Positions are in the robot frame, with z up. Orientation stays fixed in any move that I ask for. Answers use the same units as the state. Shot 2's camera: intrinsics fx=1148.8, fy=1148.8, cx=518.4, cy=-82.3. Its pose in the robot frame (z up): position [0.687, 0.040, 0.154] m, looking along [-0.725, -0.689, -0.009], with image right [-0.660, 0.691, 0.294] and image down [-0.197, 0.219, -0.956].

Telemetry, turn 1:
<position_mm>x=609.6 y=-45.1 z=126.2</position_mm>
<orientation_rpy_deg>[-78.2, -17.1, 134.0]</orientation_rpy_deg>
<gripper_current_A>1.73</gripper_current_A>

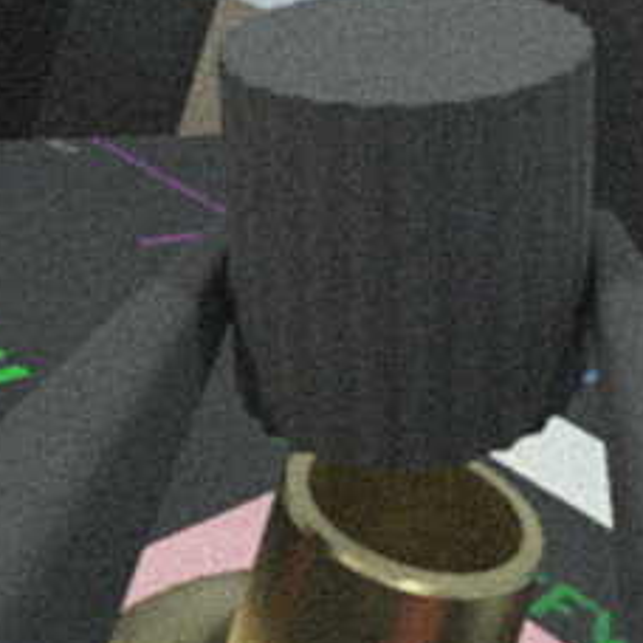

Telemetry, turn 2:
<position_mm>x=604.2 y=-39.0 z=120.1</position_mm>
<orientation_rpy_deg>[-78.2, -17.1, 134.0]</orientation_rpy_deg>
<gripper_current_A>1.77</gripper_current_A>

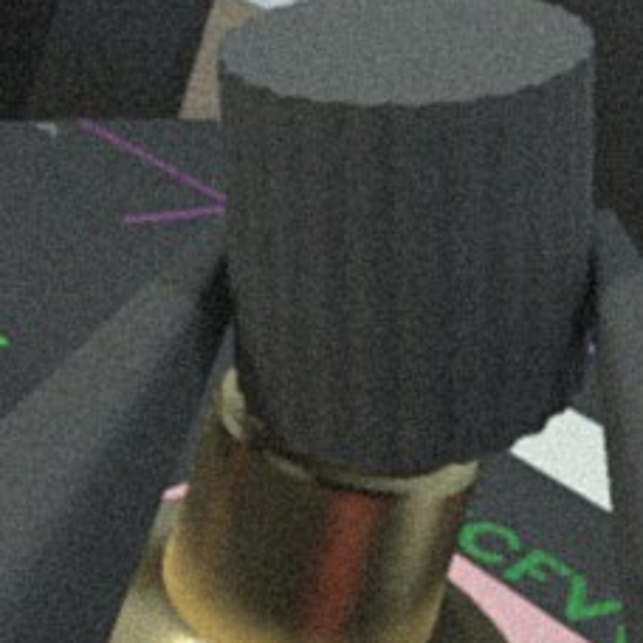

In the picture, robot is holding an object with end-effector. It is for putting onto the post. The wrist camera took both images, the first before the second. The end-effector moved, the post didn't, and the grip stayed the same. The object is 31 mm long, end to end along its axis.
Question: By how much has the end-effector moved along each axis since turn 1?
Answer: x=-5.4 y=6.1 z=-6.1

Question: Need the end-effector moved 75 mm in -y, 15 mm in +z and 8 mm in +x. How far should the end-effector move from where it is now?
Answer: x=8.0 y=-75.0 z=15.0
